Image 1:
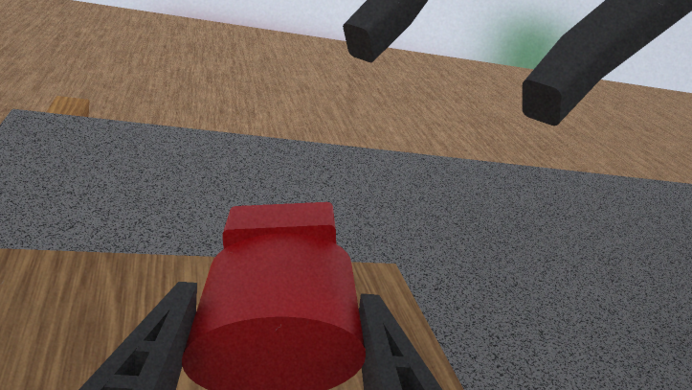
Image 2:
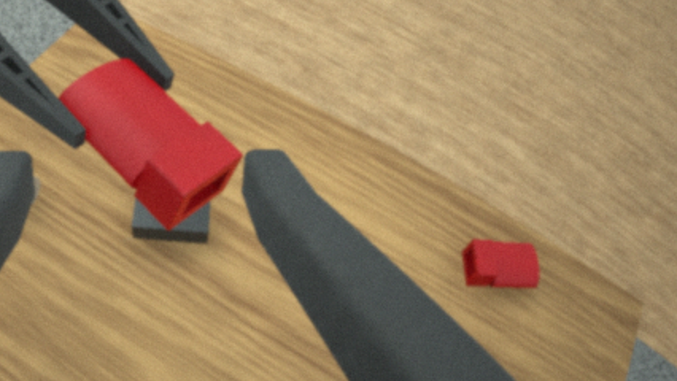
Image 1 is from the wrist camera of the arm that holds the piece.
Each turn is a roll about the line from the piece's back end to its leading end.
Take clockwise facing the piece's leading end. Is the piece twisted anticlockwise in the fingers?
No
